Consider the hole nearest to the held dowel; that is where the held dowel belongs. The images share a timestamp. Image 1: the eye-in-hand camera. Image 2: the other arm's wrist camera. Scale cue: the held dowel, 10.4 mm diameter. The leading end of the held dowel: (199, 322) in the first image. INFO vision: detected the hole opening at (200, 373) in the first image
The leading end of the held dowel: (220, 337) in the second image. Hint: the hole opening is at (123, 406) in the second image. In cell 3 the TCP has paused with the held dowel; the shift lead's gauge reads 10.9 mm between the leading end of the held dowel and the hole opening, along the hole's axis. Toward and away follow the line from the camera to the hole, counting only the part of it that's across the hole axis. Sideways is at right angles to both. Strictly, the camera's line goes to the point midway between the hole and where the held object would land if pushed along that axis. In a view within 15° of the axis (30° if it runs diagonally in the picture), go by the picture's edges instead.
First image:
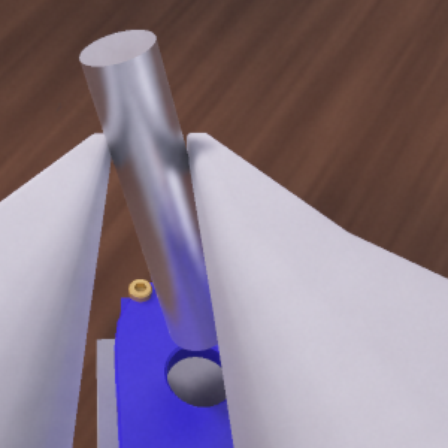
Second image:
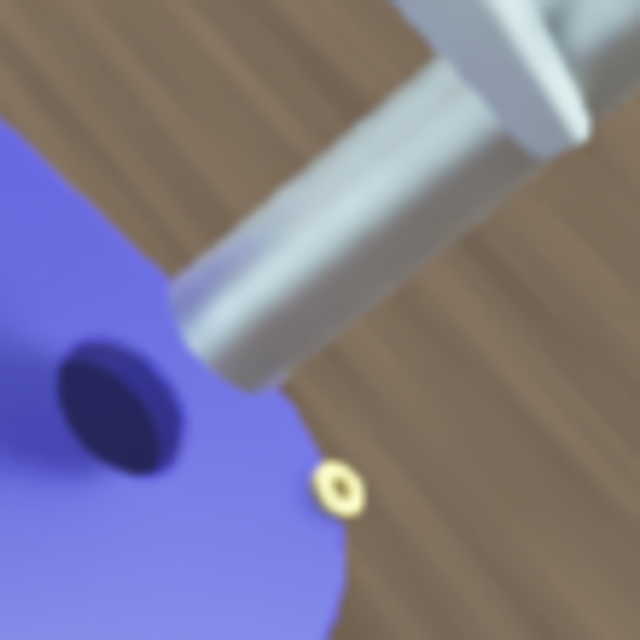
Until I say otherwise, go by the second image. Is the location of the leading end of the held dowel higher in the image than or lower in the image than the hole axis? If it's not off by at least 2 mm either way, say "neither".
neither

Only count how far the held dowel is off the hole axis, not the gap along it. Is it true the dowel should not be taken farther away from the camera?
Yes

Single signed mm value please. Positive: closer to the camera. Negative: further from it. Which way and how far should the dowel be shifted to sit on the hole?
0.9

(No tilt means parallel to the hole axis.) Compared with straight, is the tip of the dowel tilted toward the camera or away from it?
The tip is tilted 17° toward the camera.

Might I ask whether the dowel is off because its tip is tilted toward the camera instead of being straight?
Yes
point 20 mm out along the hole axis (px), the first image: (210, 282)
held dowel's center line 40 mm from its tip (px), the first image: (136, 111)
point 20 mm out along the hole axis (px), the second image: (286, 274)
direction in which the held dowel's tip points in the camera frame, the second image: [-0.71, 0.56, 0.43]
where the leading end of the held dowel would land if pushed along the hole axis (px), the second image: (134, 406)
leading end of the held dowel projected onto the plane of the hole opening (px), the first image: (195, 369)
